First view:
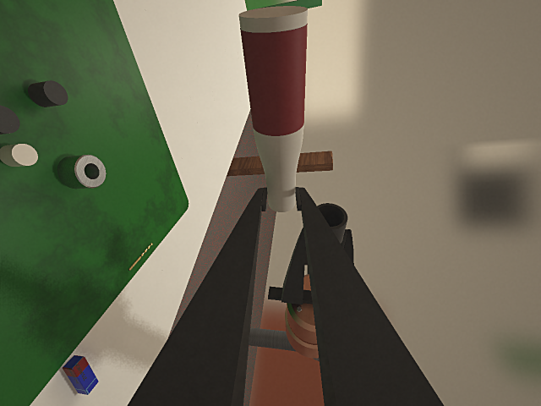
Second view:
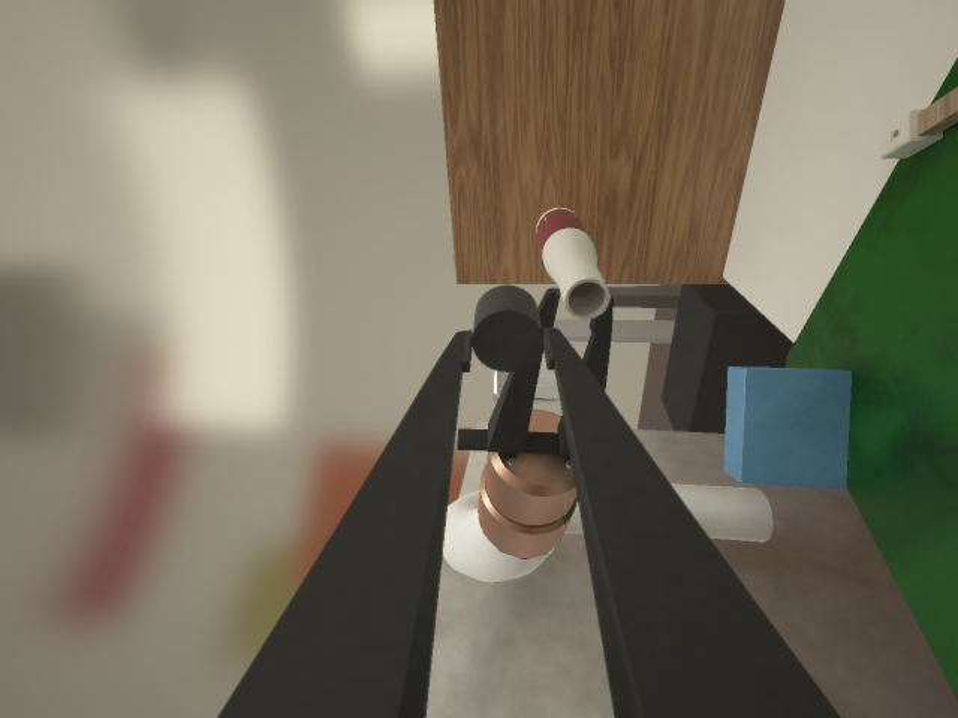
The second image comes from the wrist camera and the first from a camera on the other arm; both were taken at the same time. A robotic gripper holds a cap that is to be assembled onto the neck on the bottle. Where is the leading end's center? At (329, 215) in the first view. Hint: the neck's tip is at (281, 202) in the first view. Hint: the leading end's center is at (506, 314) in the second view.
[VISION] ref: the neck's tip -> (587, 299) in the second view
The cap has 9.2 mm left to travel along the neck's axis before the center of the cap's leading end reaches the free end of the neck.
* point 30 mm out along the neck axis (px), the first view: (283, 231)
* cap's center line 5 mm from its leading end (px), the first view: (328, 220)
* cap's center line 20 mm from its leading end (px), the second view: (507, 341)
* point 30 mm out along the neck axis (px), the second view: (603, 337)
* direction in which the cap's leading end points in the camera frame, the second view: [0.04, -0.53, 0.85]
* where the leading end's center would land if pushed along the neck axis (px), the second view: (506, 303)
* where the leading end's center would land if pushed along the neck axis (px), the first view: (331, 205)
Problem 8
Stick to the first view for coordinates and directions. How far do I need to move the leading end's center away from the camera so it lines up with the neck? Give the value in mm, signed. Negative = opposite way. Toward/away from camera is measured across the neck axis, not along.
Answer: 0
